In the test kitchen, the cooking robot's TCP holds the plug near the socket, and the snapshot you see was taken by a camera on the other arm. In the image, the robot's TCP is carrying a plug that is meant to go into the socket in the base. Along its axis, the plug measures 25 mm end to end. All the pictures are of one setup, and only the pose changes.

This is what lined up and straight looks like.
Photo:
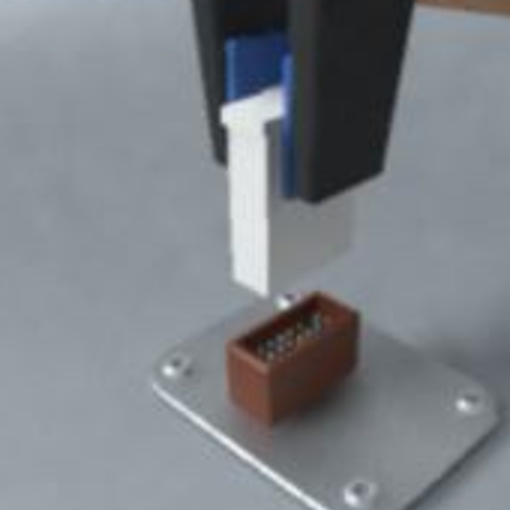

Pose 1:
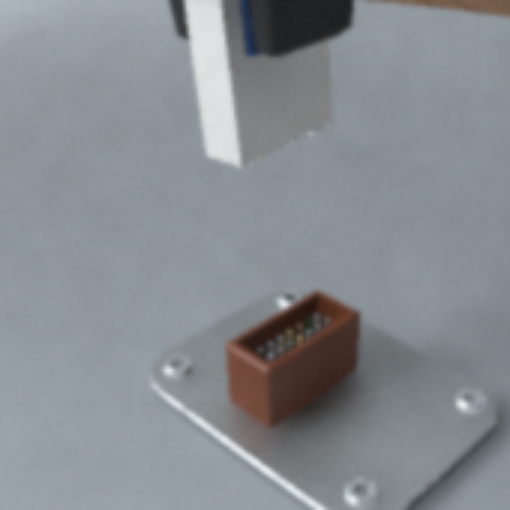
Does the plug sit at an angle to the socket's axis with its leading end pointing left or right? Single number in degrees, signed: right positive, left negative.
5
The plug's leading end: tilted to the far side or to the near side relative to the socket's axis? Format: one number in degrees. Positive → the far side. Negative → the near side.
0
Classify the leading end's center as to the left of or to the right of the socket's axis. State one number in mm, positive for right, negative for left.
-3.1
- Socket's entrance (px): (294, 326)
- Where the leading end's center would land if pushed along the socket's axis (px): (274, 314)
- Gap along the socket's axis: 28.4 mm

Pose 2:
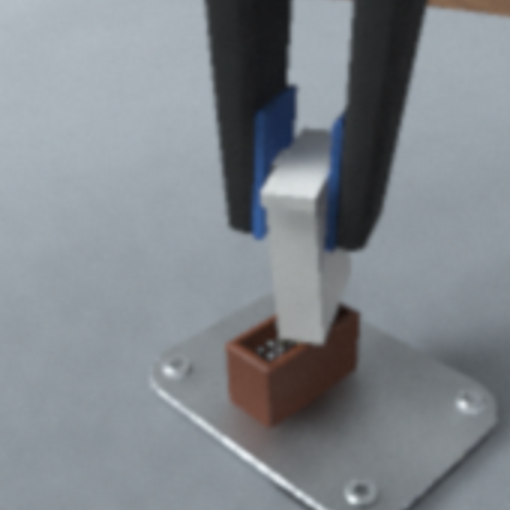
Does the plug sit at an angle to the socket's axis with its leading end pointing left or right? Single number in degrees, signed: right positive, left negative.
4
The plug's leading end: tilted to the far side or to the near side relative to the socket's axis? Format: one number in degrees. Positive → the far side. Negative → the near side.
4
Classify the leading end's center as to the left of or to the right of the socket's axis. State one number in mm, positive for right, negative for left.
3.2
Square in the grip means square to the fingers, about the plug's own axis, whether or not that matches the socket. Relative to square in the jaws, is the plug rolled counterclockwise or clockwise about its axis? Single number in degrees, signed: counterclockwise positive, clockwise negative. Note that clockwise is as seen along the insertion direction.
0
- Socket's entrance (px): (294, 326)
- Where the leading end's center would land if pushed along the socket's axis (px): (316, 311)
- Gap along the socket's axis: 1.0 mm
